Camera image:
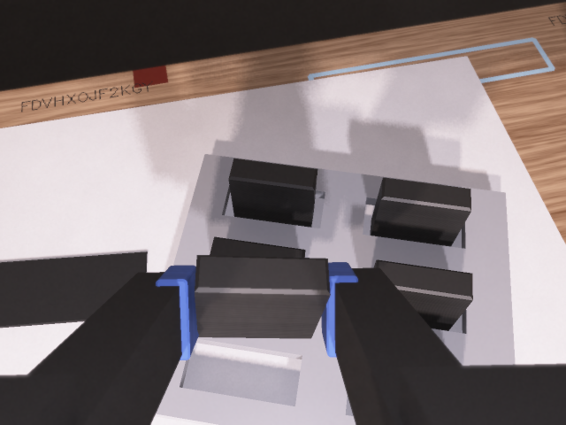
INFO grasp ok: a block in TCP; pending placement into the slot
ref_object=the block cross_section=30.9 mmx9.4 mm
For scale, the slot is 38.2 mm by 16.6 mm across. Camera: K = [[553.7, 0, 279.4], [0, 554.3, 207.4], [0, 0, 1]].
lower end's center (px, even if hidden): [255, 322]
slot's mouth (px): [241, 371]
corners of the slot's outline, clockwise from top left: [191, 337], [302, 355], [295, 406], [179, 387]
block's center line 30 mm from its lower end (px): [262, 277]
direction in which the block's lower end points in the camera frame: [-0.10, 0.53, 0.84]
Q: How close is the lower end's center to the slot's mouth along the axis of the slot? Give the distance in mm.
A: Can't tell exactly when looking along the axis: about 31 to 51 mm. A side view would help.
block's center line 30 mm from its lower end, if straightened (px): [249, 279]
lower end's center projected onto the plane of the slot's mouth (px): [259, 358]
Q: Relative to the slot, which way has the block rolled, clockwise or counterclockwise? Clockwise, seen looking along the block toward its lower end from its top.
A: counterclockwise
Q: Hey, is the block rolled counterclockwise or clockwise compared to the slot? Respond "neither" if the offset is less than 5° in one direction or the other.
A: counterclockwise
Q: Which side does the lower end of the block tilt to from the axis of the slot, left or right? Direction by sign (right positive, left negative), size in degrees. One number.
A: -6
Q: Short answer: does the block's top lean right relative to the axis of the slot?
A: yes
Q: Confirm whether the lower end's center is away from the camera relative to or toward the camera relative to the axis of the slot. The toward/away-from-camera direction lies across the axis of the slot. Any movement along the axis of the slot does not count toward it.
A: away
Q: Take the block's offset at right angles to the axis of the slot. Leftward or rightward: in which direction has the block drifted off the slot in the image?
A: Rightward
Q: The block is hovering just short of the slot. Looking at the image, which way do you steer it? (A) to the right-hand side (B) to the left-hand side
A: B
